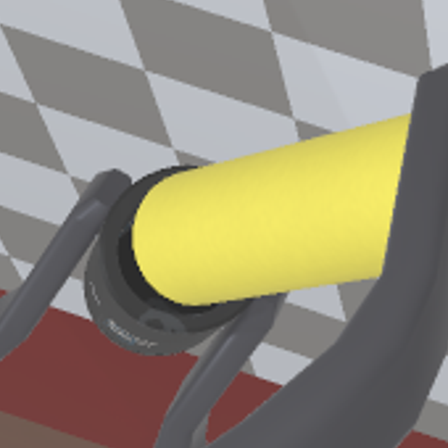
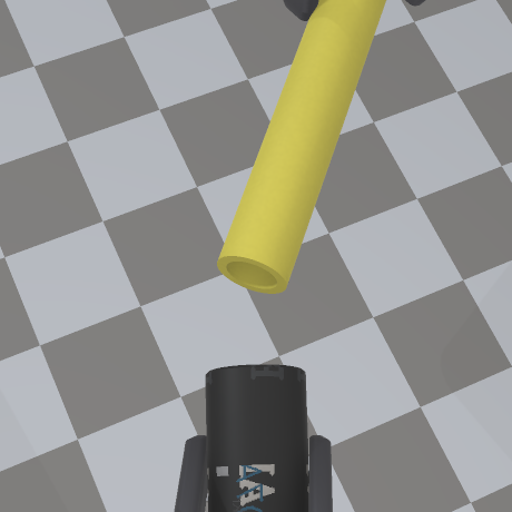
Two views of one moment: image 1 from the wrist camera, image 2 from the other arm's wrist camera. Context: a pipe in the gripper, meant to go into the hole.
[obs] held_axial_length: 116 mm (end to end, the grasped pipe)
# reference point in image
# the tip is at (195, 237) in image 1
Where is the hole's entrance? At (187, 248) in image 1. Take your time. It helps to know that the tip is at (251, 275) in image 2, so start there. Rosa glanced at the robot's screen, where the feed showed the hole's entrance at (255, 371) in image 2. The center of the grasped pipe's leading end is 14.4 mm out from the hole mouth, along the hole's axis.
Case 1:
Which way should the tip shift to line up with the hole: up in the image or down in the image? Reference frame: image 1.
up

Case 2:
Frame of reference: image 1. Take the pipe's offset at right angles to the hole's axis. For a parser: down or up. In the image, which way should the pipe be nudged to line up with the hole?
up

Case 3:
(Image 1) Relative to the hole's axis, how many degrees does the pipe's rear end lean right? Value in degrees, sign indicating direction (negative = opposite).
22

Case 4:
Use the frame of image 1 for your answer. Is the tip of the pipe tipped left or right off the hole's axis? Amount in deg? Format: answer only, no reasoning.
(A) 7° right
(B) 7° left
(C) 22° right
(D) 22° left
D

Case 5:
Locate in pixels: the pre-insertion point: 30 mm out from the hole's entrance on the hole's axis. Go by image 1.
(223, 202)

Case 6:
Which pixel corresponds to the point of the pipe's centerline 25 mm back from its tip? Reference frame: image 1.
(358, 203)

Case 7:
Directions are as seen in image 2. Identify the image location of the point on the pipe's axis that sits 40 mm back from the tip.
(329, 61)

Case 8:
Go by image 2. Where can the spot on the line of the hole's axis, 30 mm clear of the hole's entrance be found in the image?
(249, 177)

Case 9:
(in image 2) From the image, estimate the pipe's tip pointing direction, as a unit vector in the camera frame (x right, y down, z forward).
[-0.30, 0.91, -0.29]

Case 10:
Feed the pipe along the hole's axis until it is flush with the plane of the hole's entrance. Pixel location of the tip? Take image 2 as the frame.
(254, 370)

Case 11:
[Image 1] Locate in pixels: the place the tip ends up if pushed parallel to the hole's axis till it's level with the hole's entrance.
(180, 257)
